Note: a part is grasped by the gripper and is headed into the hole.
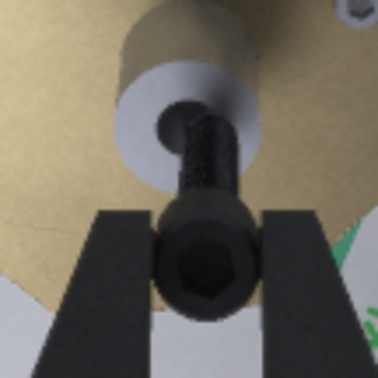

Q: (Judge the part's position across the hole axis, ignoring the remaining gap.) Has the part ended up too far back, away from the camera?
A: Yes

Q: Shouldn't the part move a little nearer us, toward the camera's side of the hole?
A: Yes

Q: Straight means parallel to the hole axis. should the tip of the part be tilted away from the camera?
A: no

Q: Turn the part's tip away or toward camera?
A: toward

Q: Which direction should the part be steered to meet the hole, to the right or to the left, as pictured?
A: It should be steered to the left.

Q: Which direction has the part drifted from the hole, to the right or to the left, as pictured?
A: It has drifted to the right.
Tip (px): (210, 140)
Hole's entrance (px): (187, 128)
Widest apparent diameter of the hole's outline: 63 px
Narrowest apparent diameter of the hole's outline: 57 px
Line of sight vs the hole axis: 33°
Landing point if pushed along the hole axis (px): (210, 136)
